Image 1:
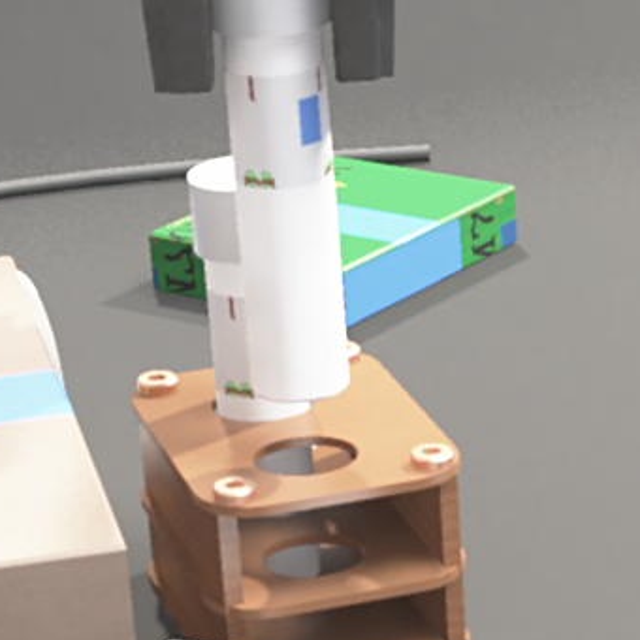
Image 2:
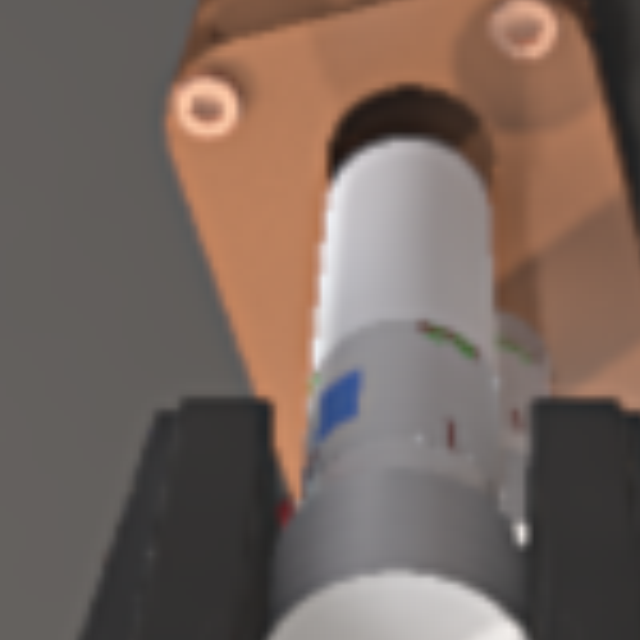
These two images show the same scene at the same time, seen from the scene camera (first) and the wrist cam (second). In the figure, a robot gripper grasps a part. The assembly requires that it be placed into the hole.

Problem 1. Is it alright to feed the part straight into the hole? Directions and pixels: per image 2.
Yes. It's lined up and straight, so push it straight in.
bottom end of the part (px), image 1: (300, 388)
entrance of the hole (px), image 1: (305, 455)
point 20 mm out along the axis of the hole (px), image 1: (296, 338)
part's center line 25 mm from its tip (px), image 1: (288, 238)
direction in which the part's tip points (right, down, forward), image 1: [0.07, 0.90, 0.44]
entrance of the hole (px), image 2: (410, 162)
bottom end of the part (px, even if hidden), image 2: (408, 209)
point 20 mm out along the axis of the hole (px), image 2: (407, 252)
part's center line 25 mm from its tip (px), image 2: (405, 338)
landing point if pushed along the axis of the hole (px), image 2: (410, 158)
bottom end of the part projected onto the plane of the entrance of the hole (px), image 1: (305, 457)
